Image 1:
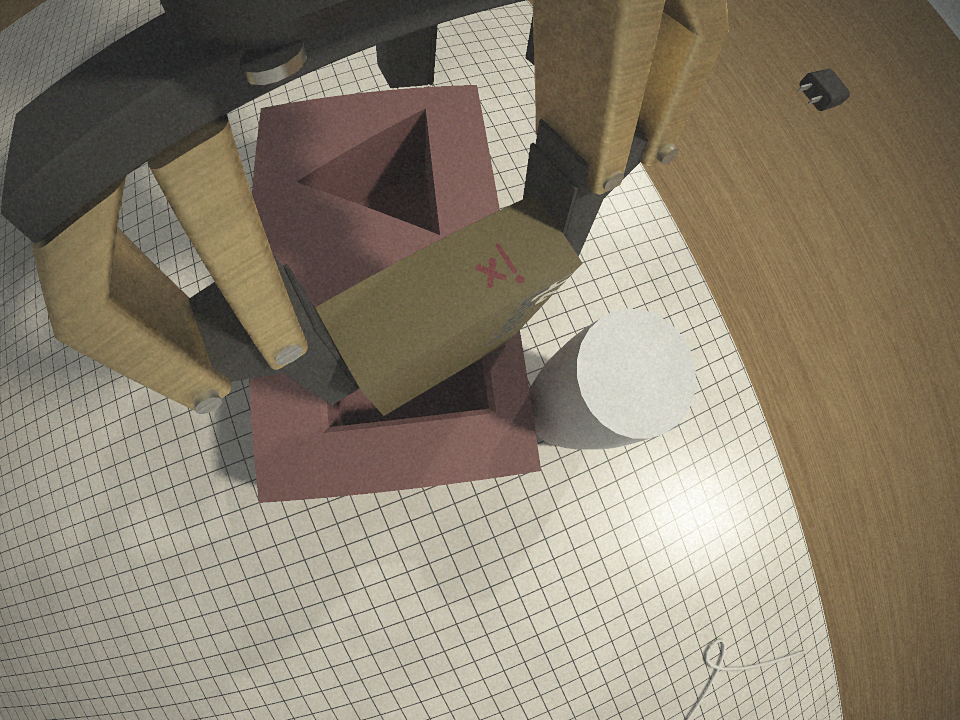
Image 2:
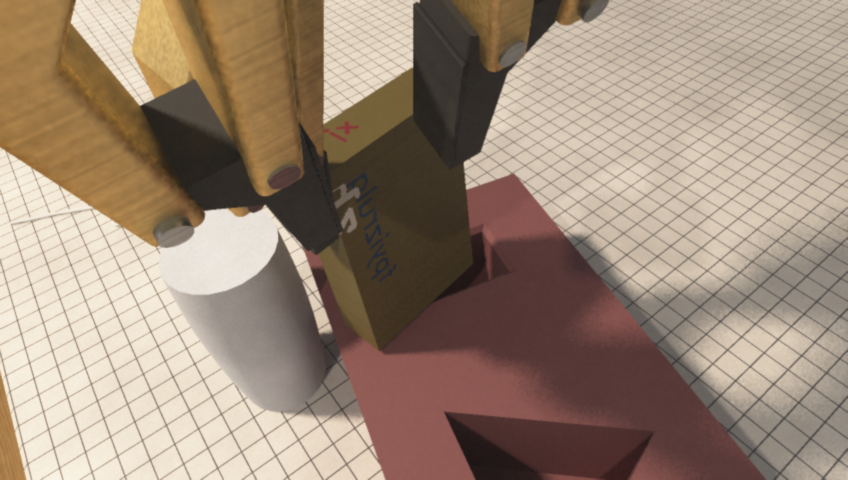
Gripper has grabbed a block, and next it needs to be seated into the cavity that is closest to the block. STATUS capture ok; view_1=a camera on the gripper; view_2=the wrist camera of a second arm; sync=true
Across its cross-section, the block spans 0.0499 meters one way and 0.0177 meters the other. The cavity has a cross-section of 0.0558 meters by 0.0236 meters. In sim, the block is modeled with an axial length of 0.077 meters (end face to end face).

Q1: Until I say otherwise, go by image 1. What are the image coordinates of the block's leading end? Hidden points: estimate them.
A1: x=433, y=356
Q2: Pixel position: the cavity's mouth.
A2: x=404, y=383
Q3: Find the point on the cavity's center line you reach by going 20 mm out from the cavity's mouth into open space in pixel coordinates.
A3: x=401, y=372
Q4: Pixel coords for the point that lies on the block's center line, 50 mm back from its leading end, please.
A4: x=443, y=318
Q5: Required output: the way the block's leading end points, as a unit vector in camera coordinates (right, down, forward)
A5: [-0.15, 0.16, 0.98]
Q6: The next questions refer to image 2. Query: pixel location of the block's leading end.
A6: x=411, y=293
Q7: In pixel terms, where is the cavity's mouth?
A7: x=430, y=271
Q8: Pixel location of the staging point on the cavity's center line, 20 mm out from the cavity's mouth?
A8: x=427, y=236
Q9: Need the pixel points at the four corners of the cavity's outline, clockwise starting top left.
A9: x=353, y=274, x=482, y=228, x=509, y=268, x=372, y=320
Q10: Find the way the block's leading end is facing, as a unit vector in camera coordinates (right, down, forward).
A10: [0.12, 0.69, 0.72]
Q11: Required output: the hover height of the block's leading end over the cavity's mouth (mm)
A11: 2.0 mm
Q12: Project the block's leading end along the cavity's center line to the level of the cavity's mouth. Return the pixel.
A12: x=411, y=296
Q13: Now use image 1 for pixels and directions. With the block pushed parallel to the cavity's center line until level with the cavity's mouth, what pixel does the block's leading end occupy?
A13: x=433, y=357
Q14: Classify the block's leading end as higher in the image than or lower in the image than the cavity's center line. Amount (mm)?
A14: Higher, 9.3 mm
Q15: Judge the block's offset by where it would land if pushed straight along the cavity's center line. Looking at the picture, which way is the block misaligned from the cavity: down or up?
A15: Up
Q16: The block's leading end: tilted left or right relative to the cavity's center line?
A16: Left
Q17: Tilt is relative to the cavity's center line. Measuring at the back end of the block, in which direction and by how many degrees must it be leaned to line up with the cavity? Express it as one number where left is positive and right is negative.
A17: +2°
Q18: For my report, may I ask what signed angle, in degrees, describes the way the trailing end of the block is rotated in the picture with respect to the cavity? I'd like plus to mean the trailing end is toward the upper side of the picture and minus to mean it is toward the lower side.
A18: -2°
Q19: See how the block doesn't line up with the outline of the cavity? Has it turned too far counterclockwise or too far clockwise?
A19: counterclockwise
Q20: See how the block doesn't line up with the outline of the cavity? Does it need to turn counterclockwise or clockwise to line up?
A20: clockwise
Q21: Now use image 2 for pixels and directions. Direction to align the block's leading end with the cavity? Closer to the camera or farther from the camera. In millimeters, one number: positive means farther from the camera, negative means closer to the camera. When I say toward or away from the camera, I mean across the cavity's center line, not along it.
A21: 10.7
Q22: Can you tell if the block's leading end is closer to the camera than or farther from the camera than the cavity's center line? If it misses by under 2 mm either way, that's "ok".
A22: Closer
